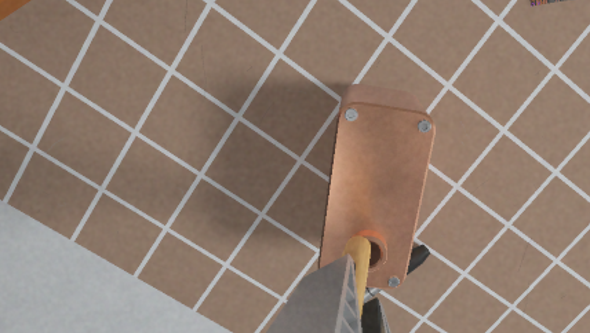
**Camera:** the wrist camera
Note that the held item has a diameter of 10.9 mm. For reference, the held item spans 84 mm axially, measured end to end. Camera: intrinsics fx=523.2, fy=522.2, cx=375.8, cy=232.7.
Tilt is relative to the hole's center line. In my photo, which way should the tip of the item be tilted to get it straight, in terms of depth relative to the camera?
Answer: Toward the camera
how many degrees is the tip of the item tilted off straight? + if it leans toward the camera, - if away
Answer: -10°
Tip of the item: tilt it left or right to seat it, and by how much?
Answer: Left by 3°
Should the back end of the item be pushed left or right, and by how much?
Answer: Right, 3°
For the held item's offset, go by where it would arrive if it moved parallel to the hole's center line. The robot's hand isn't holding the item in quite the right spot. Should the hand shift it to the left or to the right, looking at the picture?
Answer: It should shift it to the right.
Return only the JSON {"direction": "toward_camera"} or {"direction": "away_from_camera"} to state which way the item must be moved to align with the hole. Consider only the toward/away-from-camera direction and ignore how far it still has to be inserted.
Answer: {"direction": "away_from_camera"}
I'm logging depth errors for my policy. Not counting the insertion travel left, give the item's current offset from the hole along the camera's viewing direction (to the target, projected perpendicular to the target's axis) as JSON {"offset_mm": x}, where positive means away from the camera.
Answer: {"offset_mm": -5.4}
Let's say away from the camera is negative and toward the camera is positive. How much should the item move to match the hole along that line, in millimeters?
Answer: -5.4 mm
